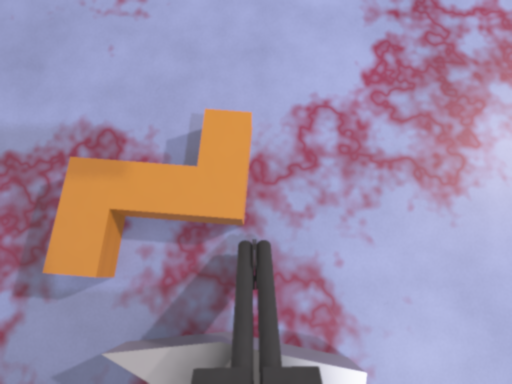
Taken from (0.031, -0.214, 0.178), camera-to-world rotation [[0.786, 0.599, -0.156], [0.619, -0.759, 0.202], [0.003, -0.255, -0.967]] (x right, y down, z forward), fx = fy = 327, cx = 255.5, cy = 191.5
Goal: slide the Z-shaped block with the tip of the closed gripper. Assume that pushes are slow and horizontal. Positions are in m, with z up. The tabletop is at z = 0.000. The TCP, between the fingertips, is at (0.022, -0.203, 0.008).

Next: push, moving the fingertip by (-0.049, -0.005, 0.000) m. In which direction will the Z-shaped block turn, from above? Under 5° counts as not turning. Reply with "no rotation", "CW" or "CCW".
CCW
